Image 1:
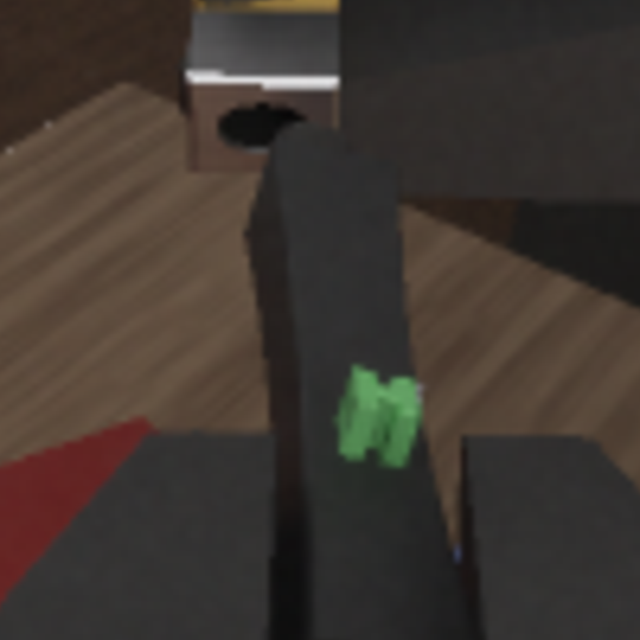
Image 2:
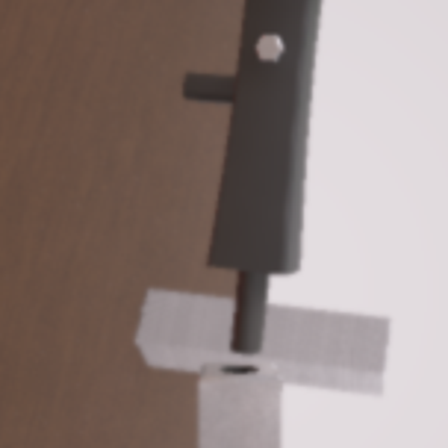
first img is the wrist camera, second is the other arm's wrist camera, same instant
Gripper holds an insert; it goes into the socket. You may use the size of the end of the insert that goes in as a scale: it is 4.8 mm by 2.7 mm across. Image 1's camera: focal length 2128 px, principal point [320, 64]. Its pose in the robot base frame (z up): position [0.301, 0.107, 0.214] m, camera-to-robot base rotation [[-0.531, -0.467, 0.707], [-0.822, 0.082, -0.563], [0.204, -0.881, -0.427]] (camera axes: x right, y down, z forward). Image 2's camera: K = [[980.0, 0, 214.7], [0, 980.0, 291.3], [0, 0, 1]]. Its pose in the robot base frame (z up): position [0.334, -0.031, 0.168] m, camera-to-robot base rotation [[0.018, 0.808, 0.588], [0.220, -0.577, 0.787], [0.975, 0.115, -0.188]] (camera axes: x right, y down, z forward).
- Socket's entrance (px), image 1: [263, 129]
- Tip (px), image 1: [314, 142]
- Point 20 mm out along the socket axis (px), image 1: [252, 336]
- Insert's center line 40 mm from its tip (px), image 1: [360, 573]
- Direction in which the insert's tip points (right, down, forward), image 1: [-0.05, -0.44, 0.90]
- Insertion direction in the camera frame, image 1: [0.01, -0.53, 0.85]
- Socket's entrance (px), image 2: [239, 369]
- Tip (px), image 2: [245, 350]
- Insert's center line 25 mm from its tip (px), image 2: [277, 64]
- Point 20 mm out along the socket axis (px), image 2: [239, 150]
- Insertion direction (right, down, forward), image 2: [0.00, 1.00, 0.06]
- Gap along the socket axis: 0.21 cm
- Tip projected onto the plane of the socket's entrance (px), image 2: [245, 374]
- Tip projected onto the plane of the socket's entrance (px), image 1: [315, 123]
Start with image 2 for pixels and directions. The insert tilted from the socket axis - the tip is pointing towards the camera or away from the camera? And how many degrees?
Away, 3.2 degrees
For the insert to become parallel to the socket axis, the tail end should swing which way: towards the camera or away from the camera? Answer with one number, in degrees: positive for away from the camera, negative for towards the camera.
3.2
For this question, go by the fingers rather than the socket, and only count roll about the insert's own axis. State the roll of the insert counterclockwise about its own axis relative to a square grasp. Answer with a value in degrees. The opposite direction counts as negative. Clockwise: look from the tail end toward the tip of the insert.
-14.8
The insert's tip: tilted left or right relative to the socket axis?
Left
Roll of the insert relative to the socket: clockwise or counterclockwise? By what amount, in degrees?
Clockwise, 15.0 degrees
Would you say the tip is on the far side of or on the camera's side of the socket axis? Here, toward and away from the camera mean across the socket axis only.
Camera's side
